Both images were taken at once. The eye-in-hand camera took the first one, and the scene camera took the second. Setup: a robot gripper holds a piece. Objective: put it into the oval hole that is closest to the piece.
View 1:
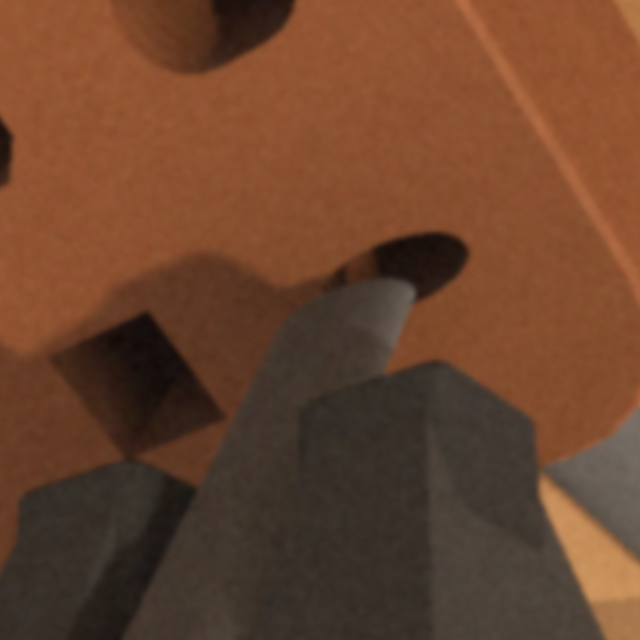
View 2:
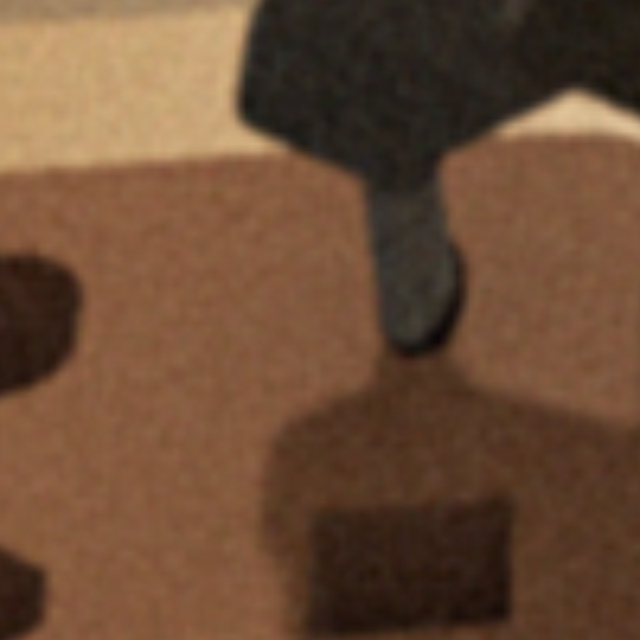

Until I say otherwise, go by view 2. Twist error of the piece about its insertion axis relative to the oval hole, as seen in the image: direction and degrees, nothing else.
clockwise 3°
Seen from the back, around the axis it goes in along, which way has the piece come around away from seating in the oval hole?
Clockwise
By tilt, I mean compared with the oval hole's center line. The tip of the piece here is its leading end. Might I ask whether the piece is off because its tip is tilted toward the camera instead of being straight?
Yes
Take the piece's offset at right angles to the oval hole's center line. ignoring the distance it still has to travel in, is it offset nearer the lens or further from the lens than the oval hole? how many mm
nearer the lens, 2.9 mm
